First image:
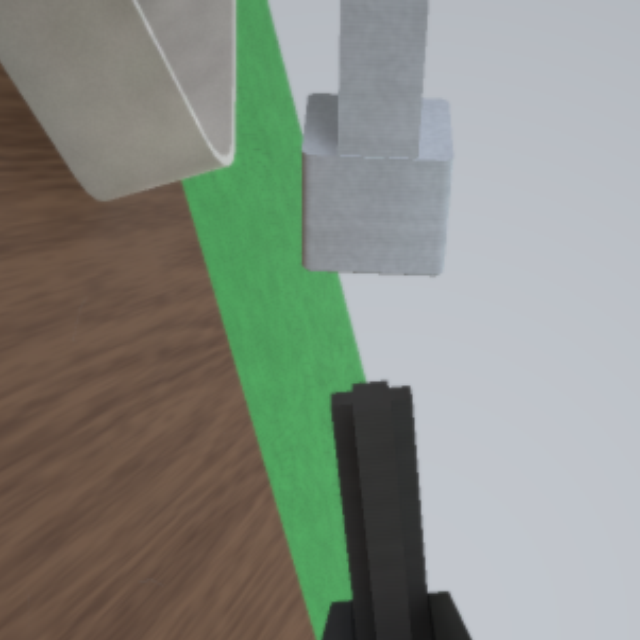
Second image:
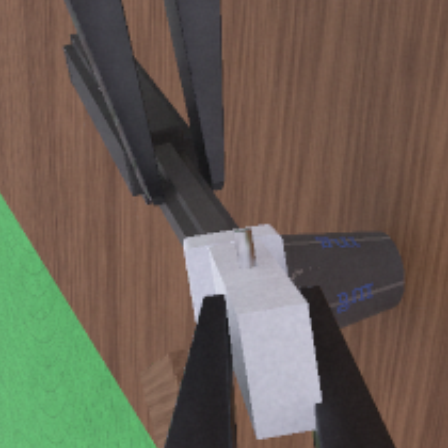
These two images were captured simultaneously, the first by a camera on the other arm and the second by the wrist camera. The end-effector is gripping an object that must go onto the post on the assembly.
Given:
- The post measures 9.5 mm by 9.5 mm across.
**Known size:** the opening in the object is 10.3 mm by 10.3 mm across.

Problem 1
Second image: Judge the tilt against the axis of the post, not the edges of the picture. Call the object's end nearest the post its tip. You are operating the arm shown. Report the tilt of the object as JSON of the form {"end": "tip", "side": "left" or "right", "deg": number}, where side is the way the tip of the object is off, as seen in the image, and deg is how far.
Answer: {"end": "tip", "side": "right", "deg": 9}

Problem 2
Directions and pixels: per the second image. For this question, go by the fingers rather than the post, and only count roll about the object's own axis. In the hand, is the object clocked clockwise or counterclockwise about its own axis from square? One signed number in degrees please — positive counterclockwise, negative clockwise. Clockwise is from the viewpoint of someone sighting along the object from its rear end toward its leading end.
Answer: 4

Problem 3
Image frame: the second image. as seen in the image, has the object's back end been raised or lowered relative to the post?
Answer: it's been raised.

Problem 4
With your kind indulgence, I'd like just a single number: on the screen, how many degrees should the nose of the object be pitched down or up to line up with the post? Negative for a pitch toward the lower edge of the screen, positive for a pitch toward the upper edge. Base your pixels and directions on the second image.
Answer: +13°

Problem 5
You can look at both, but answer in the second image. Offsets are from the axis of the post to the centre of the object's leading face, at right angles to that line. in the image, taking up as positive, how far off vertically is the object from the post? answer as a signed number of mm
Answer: +4.1 mm
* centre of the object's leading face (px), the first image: [373, 240]
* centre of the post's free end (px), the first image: [370, 395]
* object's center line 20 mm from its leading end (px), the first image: [381, 43]
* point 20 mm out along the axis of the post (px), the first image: [354, 220]
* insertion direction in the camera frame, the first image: [0.09, 0.85, 0.52]
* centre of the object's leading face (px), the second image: [234, 275]
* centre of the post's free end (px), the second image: [222, 255]
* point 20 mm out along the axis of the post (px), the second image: [251, 300]
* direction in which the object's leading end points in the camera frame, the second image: [-0.07, -0.20, 0.98]
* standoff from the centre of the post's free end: 18.7 mm
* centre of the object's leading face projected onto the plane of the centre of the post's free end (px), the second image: [207, 234]
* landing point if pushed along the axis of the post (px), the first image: [387, 407]

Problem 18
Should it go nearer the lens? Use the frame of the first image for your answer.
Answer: No
